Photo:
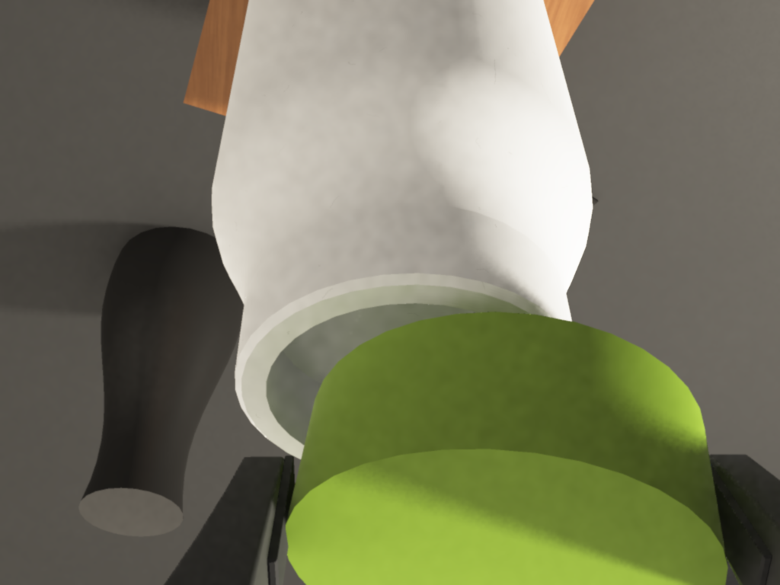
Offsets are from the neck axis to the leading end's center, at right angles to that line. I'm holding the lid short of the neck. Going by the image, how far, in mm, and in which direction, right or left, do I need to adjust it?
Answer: 14 mm, left
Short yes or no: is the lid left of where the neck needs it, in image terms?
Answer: No
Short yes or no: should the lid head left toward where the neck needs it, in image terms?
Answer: Yes
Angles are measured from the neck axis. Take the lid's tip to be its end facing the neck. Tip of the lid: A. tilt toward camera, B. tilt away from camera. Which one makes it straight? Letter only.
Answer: A
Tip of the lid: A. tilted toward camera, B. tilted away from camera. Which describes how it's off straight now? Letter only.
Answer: B
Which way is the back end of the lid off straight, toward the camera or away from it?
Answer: Toward the camera, by 3°.
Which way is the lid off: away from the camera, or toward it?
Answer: away
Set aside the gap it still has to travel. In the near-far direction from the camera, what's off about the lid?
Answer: It's too far from the camera.
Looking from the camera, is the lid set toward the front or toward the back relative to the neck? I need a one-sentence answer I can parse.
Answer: It is set toward the back.
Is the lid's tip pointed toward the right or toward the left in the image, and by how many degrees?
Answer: Toward the right, 8°
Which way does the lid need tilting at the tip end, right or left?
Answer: Left
